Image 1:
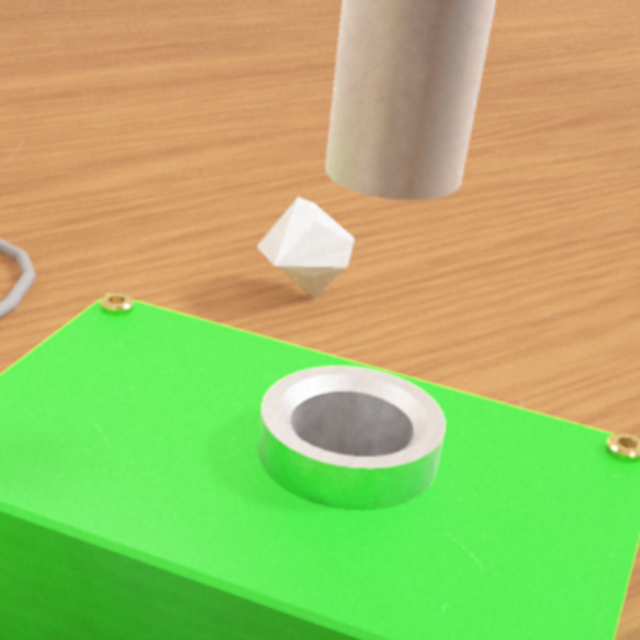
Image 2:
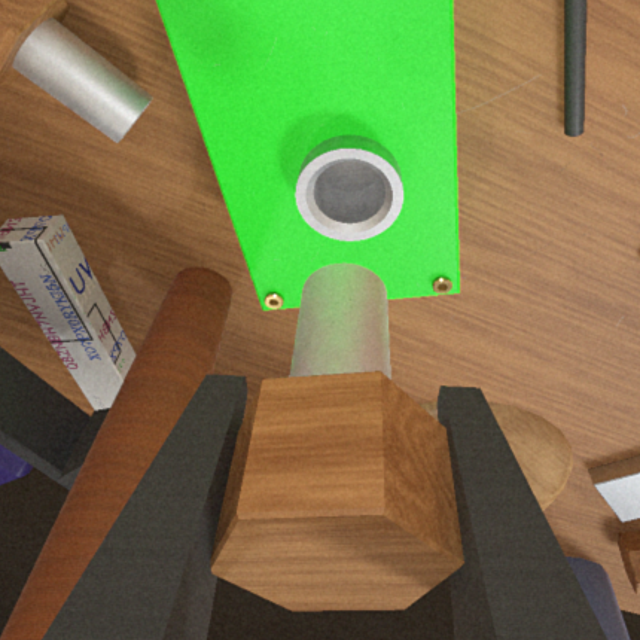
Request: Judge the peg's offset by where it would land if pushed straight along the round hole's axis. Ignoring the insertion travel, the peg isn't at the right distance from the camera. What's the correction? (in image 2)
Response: Bring it closer to the camera.
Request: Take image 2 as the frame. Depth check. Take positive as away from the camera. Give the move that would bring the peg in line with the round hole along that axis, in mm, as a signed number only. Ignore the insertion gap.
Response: -1
